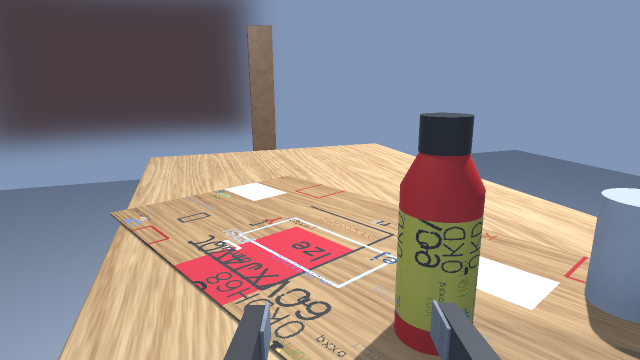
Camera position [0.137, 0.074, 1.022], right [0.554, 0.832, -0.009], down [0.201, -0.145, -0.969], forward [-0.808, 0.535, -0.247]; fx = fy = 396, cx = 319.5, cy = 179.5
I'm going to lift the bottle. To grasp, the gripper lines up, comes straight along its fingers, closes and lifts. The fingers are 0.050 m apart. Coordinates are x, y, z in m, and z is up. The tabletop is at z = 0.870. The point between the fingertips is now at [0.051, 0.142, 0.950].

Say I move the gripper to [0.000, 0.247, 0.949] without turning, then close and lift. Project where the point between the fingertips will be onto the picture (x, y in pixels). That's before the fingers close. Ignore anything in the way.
[442, 212]

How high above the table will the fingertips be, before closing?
0.079 m

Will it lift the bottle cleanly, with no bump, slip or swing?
Yes

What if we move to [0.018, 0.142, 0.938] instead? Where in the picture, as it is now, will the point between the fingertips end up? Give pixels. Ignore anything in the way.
[297, 302]
